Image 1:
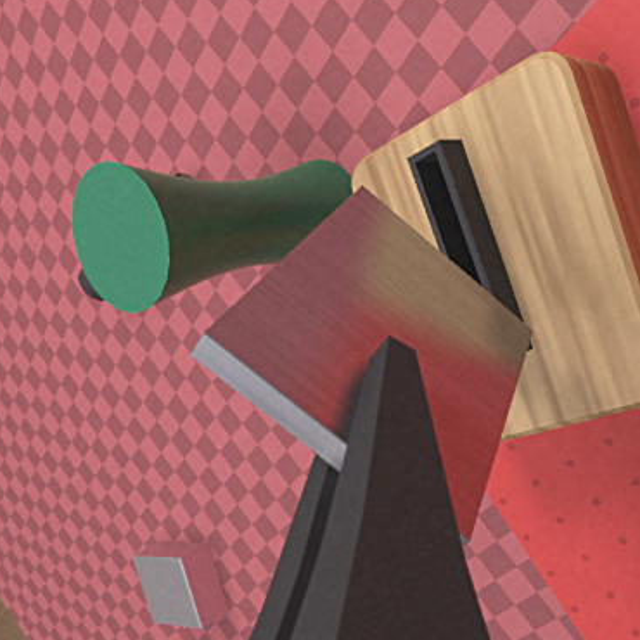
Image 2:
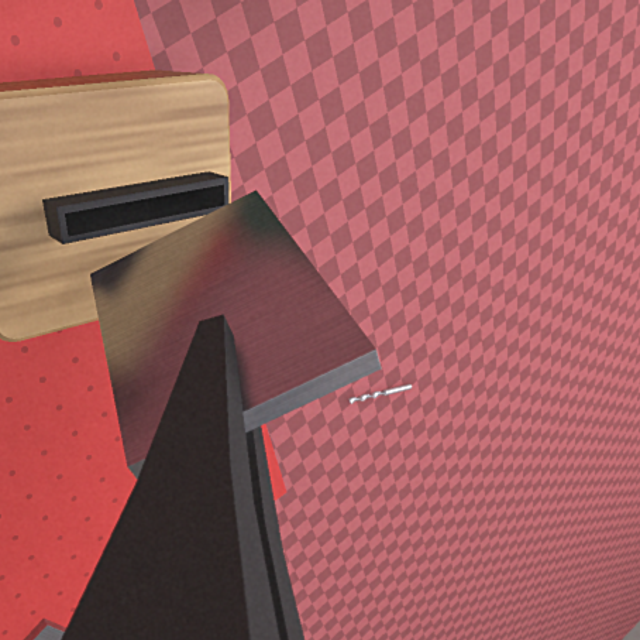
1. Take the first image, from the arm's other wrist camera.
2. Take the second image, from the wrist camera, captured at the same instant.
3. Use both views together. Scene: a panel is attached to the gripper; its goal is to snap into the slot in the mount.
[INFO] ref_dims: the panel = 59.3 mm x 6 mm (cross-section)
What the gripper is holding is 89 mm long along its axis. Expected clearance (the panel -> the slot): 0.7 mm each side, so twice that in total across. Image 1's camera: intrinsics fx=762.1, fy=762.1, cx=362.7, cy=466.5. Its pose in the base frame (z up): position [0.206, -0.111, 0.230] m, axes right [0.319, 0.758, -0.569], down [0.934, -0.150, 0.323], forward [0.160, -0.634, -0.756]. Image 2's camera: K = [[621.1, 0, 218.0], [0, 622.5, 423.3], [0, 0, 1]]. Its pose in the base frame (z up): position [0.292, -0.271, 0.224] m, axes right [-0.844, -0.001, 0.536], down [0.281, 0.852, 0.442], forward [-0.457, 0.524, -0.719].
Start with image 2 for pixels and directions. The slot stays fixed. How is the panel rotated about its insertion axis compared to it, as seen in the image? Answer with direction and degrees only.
counterclockwise 23 degrees

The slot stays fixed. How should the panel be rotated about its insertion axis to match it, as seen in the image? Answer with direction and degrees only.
clockwise 23 degrees

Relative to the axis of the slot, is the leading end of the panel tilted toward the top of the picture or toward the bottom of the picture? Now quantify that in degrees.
Up, 17°

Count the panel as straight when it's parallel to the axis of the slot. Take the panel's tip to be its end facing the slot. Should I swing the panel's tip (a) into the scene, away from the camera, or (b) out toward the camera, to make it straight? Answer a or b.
b

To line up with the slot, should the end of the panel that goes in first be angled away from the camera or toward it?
toward
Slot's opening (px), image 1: (460,258)
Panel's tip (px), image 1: (442,267)
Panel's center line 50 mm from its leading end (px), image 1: (392,351)
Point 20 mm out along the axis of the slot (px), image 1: (425,267)
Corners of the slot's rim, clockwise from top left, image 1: (414,162), (435,150), (505,353), (484,360)
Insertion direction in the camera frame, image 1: [0.57, -0.32, 0.76]
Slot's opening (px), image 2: (150,209)
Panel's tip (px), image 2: (175,240)
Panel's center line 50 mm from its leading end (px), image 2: (212,322)
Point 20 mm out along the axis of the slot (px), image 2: (178,221)
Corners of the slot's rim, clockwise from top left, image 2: (64,213), (224,184), (224,205), (68,236)
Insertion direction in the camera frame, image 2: [-0.54, -0.44, 0.72]
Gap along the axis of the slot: 21 mm
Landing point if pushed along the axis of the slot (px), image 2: (146,226)
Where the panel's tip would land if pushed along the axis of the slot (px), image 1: (478,258)
